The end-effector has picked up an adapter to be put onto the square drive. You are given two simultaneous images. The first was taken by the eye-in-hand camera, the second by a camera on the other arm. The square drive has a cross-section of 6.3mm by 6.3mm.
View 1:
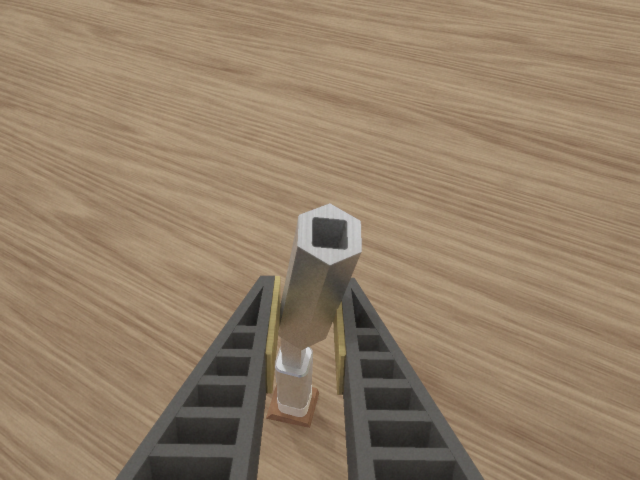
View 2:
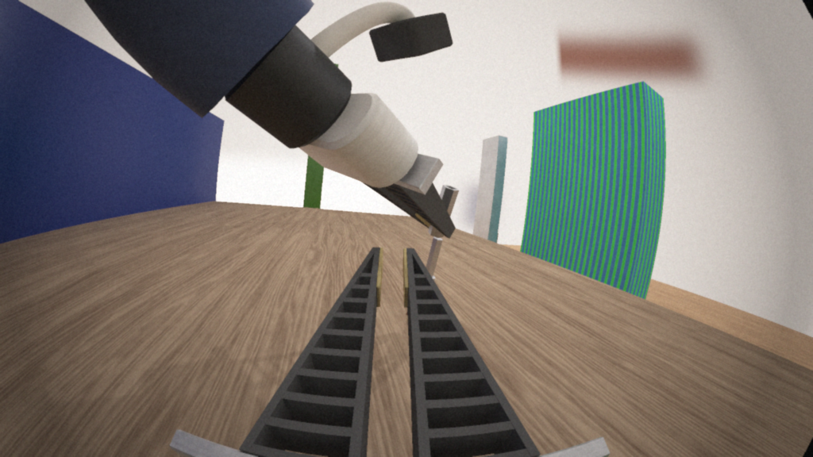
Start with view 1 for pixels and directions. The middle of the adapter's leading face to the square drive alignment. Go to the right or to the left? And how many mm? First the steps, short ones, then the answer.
Leading end at (302, 324), square drive at (292, 303)
Gap along the axis ≈ 5.0 mm
Pushed straight on, it lands at (302, 333)
Its miss has a component of 9.1 px to the right
Scale that way ≈ 3.82 px/mm
Offset = 9.1 / 3.82 = 2.4 mm
Final answer: 2.4 mm left

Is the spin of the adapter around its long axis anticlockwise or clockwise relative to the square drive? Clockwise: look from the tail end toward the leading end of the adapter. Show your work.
Across its leading end, its midline runs from (278, 323) to (325, 326)
Matched to the square drive, that would run from (279, 317) to (325, 331)
So it's rolled about 14° anticlockwise
Final answer: anticlockwise

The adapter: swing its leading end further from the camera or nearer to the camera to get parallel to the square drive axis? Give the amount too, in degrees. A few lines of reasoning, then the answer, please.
Leading end at (302, 324)
30 mm back along its center line: (320, 265)
If it were straight, that would be at (302, 259)
The difference has a component of 5.4 px nearer to the camera
At about 4.11 px/mm, that's 5.4 / 4.11 = 1.3 mm
Its tail end leans asin(1.3 / 30) = 2° that way, so its leading end points further from the camera
Final answer: 2° nearer

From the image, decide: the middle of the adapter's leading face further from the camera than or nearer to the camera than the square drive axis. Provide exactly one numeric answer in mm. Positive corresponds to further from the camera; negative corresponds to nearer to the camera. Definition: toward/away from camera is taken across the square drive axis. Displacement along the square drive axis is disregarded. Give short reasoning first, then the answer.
View 1: leading end at (302, 324), square drive at (292, 303)
View 2: leading end at (435, 234), square drive at (438, 238)
Let g be the gap along the axis, d the offset away from view 1's camera, and s the offset to the right in view 1
s ≈ 2.4 mm
In view 1 it looks -5.2 mm out along the axis: 0.48 g + 0.88 d - 0.01 s = -5.2
In view 2 it looks 2.4 mm out along the axis: 0.96 g + 0.24 d - 0.16 s = 2.4
Solving: g = 5.1 mm, d = -8.6 mm
Final answer: -8.6

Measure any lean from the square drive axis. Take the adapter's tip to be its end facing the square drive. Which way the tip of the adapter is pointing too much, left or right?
It points too much to the left.

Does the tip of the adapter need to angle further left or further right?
Further right
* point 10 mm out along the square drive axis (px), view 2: (440, 227)
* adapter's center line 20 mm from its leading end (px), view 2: (442, 212)
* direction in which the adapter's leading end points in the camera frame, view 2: [-0.25, 0.89, 0.39]
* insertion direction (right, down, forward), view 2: [-0.20, 0.94, 0.28]
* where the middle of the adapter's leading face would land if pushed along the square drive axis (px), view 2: (434, 240)

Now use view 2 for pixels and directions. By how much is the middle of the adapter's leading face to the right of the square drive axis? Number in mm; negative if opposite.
-2.9

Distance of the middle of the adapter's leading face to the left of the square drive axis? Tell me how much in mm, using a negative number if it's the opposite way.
2.9
